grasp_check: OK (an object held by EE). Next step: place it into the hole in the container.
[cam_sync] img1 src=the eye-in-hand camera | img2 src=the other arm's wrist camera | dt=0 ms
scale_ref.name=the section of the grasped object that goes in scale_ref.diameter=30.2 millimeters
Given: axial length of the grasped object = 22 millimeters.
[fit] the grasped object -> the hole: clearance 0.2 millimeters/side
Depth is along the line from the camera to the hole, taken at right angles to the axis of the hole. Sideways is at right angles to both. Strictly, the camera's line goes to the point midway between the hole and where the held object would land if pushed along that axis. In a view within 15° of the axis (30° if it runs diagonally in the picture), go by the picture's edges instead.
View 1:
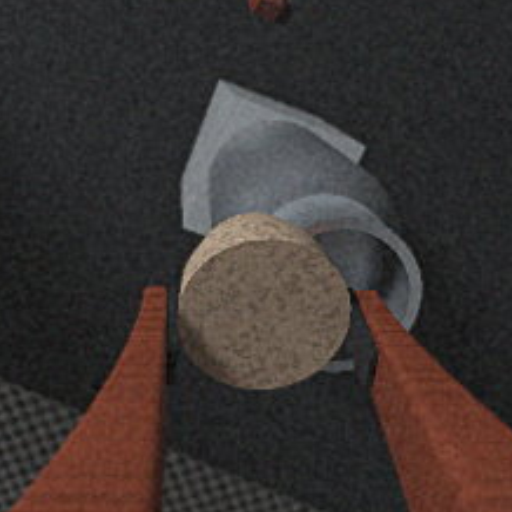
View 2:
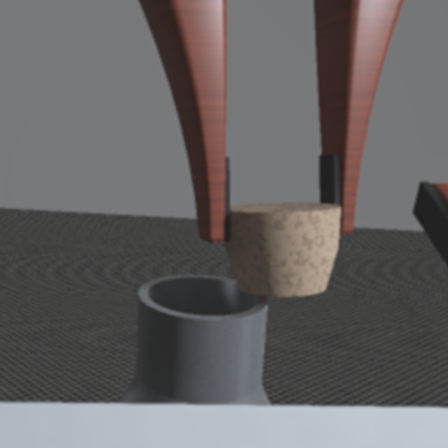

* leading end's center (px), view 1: (252, 264)
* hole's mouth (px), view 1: (339, 297)
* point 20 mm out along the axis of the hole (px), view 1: (360, 332)
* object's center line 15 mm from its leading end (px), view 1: (259, 299)
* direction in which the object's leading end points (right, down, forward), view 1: [0.00, -0.48, 0.88]
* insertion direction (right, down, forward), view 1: [0.00, -0.33, 0.94]
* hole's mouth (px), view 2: (202, 295)
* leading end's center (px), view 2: (281, 287)
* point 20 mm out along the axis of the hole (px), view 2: (206, 225)
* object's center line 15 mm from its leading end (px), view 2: (280, 233)
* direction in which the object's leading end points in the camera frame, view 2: [0.03, 1.00, 0.05]
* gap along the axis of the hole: 0.34 cm
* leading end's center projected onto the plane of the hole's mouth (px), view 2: (280, 299)
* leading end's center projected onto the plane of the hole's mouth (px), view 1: (250, 259)
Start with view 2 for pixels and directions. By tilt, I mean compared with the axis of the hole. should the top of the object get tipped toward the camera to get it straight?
yes
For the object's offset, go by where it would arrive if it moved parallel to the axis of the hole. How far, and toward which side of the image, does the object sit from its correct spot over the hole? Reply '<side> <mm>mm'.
right 21.3mm
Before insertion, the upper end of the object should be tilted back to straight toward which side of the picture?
Right
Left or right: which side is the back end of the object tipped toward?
Left
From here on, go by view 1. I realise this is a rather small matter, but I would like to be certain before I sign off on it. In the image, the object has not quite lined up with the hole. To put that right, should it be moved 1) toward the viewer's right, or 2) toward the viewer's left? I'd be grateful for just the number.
1
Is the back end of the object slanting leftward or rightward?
It slants leftward.
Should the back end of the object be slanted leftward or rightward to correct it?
It should be slanted rightward.
